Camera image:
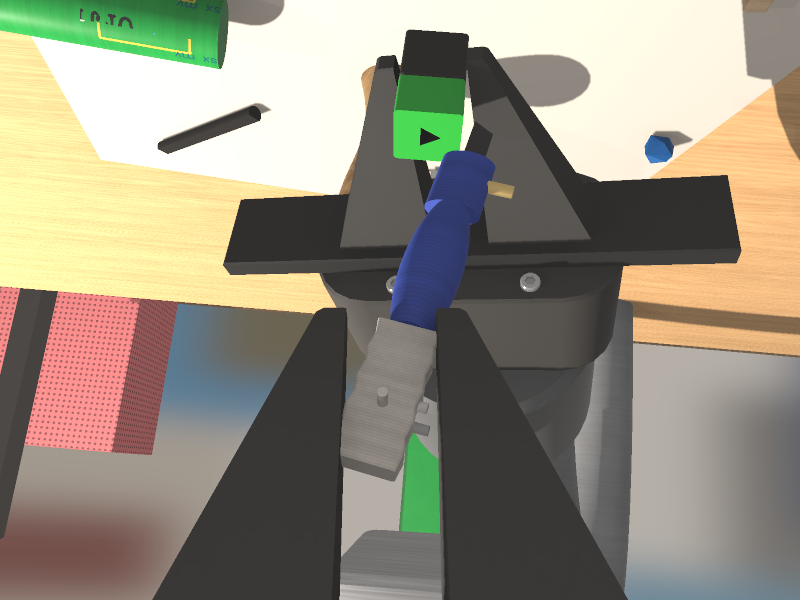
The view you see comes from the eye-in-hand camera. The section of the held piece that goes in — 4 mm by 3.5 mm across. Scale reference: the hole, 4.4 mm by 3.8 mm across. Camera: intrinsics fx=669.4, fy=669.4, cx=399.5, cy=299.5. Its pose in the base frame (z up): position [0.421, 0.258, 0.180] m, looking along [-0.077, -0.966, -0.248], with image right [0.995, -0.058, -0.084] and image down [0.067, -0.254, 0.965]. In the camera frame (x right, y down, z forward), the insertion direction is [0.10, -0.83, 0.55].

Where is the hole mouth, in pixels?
(427, 137)
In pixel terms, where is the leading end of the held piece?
(480, 131)
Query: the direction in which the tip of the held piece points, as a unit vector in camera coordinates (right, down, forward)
[0.29, -0.76, 0.58]
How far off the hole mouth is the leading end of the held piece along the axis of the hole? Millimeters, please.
2.0 mm
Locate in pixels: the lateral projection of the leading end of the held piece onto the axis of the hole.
(426, 145)
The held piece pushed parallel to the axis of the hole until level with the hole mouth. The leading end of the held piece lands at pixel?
(480, 123)
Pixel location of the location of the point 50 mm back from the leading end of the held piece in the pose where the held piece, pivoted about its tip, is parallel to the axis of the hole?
(468, 388)
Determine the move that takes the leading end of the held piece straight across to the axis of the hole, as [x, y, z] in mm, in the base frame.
[-9.5, -3.7, 1.3]
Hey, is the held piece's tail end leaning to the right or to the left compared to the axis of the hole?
Left
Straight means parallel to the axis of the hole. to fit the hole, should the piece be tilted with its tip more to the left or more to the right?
left
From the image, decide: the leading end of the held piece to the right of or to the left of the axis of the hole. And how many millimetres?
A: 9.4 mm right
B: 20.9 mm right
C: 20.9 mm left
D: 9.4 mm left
A
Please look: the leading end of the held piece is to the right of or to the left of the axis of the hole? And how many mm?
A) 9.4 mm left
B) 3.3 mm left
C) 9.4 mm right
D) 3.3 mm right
C
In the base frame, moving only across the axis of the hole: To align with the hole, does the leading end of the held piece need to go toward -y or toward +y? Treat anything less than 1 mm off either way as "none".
-y
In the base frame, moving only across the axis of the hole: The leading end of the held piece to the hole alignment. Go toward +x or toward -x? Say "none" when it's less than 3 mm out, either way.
-x
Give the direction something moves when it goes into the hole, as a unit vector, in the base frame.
[0.00, -0.32, -0.95]
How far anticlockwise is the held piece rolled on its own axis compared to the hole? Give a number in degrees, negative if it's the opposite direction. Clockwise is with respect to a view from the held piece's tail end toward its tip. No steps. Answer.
0
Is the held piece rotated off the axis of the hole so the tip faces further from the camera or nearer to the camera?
Further
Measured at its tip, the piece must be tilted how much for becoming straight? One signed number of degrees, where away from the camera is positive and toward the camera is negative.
-4°
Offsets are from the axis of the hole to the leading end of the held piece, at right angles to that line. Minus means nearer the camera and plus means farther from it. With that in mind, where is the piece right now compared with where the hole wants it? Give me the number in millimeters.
-4.1 mm
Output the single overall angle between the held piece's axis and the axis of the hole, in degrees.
12 degrees
